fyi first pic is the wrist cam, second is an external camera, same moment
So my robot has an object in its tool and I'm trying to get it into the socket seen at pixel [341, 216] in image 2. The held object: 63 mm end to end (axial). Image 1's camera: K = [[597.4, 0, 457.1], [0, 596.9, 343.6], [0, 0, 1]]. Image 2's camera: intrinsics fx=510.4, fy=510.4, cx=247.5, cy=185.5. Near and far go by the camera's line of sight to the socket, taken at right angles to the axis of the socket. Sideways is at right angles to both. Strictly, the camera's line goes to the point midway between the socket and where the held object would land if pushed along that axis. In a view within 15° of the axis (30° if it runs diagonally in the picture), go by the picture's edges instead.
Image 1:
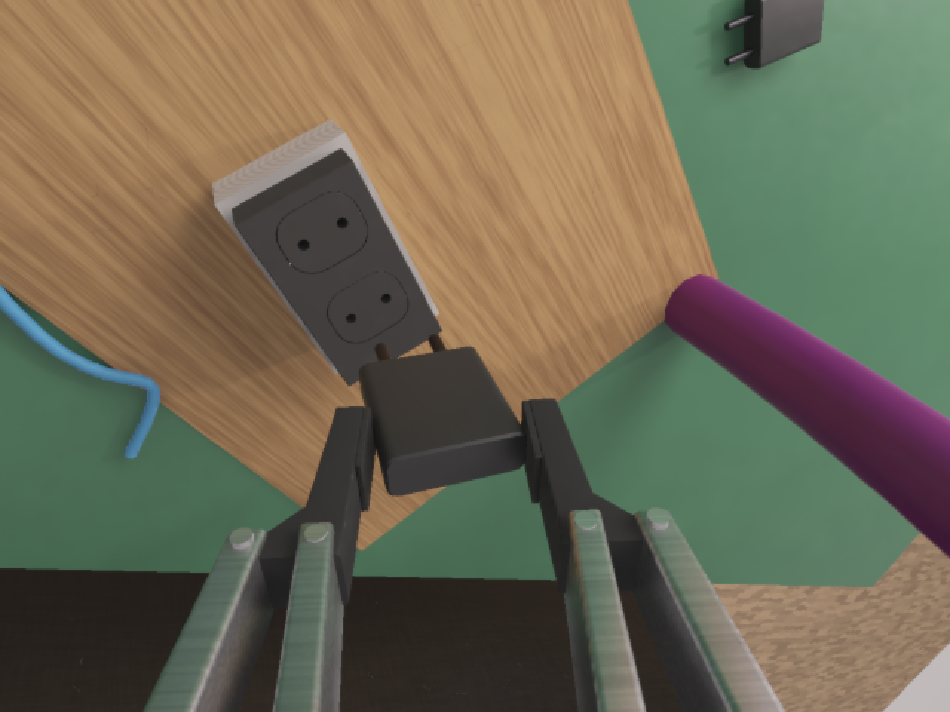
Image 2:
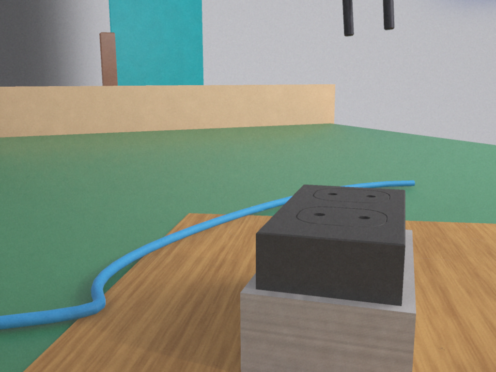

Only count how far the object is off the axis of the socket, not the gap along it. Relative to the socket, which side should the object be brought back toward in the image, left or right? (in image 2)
Left
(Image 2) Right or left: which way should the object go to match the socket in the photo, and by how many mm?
Left, 8.6 mm
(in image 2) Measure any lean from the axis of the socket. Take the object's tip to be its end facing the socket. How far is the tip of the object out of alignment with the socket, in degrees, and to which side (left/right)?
4.8 degrees, right
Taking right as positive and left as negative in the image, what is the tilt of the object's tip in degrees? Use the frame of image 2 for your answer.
4.8°
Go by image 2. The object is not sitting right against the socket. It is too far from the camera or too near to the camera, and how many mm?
Too far from the camera, by 22.9 mm.
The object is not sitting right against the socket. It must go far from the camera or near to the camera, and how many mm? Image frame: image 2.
Near to the camera, by 22.9 mm.
